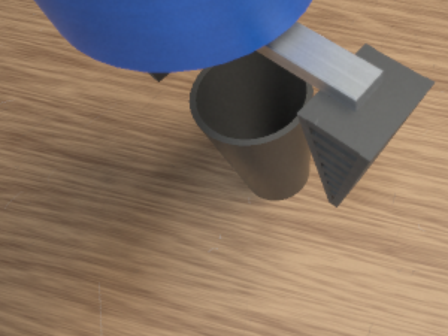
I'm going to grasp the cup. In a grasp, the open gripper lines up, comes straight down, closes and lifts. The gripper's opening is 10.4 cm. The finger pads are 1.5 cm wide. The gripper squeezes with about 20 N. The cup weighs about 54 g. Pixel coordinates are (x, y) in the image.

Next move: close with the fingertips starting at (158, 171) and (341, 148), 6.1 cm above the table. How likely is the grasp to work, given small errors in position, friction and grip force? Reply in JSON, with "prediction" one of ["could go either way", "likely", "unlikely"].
{"prediction": "could go either way"}
